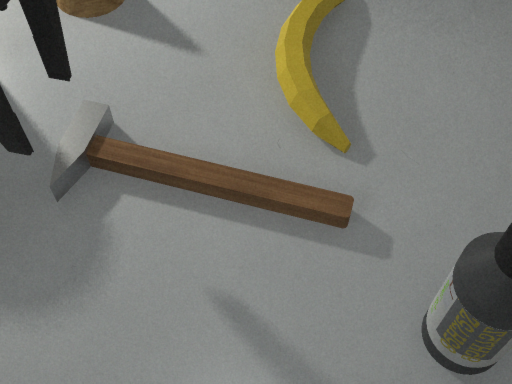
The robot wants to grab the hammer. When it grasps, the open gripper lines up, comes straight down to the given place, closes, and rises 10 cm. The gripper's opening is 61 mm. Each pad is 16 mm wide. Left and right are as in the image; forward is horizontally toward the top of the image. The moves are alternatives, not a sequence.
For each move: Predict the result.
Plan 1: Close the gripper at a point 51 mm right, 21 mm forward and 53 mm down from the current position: The fingers miss it, and close on air.
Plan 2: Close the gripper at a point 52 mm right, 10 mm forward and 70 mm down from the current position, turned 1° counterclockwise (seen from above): It's held firmly, and lifts cleanly.
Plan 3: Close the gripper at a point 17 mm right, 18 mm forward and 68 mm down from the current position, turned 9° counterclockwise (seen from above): A finger hits the hammer on the way in.
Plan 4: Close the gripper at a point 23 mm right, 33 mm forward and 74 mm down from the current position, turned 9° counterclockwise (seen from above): It's held firmly, and lifts cleanly.
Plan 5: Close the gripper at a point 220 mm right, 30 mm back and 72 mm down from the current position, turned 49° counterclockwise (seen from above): A finger catches its edge, and pushes it aside.
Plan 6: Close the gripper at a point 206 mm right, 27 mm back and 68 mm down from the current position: It swings in the fingers, since they grip too far from its center of mass.
